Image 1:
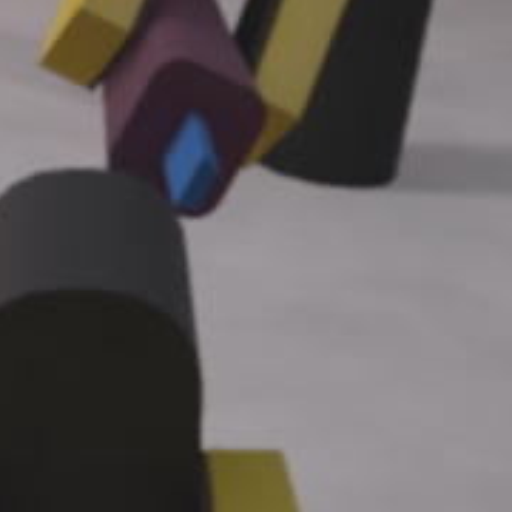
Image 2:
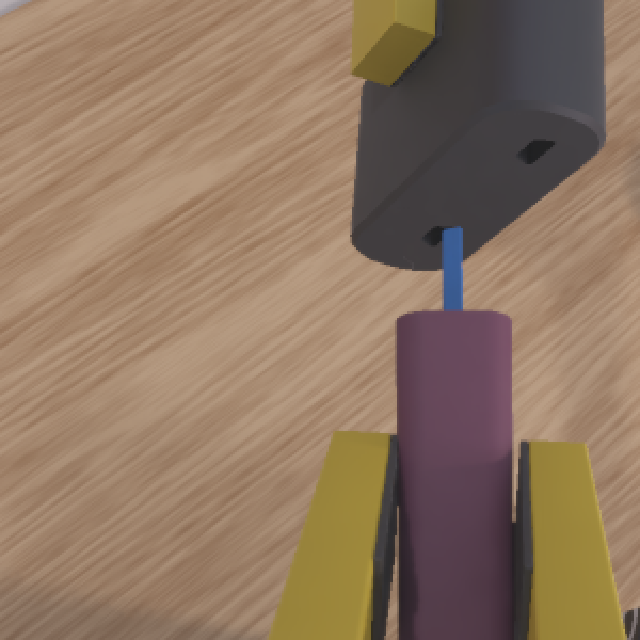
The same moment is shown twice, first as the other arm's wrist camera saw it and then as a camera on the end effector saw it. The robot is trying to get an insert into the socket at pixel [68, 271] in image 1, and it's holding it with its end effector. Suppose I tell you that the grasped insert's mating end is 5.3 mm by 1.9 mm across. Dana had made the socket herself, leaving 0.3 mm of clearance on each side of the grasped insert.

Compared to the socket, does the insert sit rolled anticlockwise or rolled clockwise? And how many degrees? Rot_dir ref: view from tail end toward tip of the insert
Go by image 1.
anticlockwise, 26.6°

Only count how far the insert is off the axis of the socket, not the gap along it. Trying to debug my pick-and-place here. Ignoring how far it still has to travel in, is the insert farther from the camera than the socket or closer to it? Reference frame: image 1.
Closer

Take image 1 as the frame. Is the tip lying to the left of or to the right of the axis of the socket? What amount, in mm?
right, 10.7 mm

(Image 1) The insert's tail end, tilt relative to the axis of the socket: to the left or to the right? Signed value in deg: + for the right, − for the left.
-2.3

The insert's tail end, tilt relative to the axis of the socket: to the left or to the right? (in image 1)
left

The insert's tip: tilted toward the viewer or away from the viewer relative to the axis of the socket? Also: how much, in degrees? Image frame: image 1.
away, 1.0°
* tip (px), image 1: (198, 186)
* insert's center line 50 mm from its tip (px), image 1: (155, 15)
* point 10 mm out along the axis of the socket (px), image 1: (70, 222)
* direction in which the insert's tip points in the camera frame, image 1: [0.02, 0.33, -0.94]
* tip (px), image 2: (452, 238)
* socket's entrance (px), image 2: (533, 151)
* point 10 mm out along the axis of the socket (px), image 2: (533, 230)
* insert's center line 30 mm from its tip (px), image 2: (455, 527)
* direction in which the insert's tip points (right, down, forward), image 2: [-0.02, -0.88, 0.48]
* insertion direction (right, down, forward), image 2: [0.02, -0.87, 0.48]
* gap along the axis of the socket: 14.4 mm
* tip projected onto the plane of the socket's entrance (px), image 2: (456, 118)
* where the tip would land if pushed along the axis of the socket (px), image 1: (208, 253)
